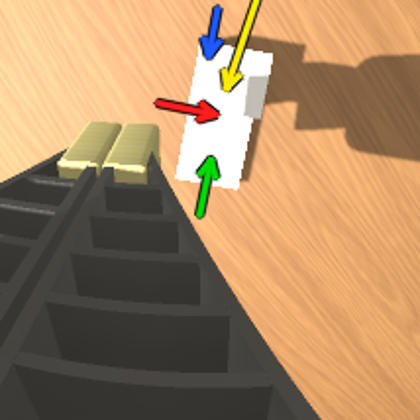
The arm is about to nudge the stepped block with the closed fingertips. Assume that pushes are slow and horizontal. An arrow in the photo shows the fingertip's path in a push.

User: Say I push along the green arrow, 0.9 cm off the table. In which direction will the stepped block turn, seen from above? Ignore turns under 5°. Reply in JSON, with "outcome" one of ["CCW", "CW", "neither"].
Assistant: {"outcome": "neither"}

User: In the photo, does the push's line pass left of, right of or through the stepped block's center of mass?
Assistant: Through it

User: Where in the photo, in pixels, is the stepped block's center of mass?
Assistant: (224, 98)

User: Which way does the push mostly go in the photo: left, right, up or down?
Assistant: up
